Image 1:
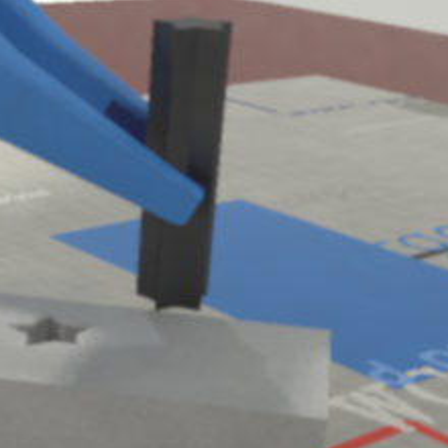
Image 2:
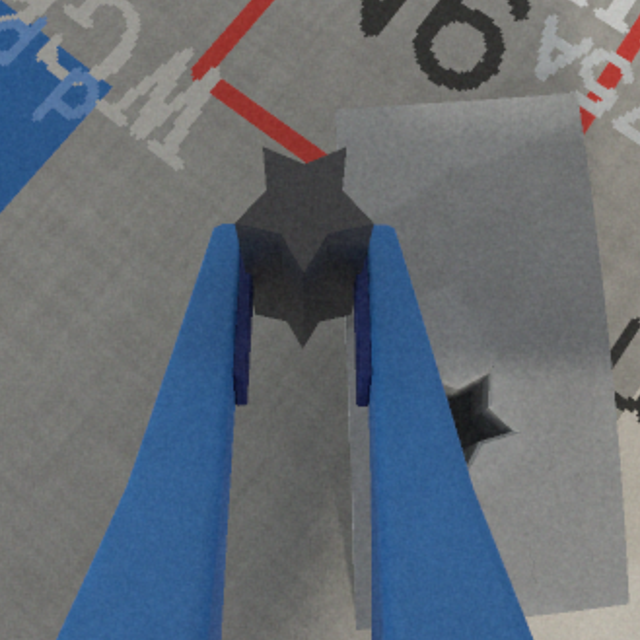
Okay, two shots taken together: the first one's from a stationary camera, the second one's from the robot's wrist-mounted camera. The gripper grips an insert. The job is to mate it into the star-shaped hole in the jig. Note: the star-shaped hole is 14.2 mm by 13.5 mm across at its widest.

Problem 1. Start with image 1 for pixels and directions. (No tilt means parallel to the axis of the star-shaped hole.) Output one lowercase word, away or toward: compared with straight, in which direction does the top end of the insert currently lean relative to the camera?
toward

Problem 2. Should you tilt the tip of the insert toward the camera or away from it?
toward

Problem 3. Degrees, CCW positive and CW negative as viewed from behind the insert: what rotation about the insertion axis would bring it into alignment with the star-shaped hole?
2.6°

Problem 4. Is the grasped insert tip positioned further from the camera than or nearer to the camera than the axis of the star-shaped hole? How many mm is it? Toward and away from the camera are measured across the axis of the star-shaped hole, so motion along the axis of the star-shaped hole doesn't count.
17.7 mm further
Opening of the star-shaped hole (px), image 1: [52, 330]
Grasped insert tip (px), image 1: [173, 299]
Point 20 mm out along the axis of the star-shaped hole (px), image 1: [56, 215]
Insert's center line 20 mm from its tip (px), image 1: [181, 192]
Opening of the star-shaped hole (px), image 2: [460, 418]
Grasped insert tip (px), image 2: [303, 299]
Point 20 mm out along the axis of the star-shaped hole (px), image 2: [478, 404]
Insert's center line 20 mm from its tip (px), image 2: [303, 268]
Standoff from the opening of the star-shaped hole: 0.4 mm
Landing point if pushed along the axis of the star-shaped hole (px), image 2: [303, 300]
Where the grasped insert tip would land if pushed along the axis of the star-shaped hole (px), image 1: [173, 301]
